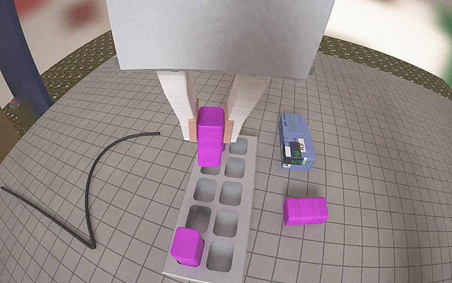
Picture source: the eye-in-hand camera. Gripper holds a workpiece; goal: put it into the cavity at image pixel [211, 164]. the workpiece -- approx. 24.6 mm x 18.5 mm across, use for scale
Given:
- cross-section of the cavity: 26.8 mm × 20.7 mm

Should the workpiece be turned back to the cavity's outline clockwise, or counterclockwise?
clockwise
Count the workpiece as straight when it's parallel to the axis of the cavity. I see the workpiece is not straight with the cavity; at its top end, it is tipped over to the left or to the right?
It is tipped to the right.
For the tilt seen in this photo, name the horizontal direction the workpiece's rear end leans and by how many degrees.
Right, 5.7°
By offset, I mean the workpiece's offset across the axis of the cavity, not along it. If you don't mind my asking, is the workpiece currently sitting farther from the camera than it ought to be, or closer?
closer
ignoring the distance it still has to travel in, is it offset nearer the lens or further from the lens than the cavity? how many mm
nearer the lens, 23 mm
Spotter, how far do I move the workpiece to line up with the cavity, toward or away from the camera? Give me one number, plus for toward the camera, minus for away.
-23 mm
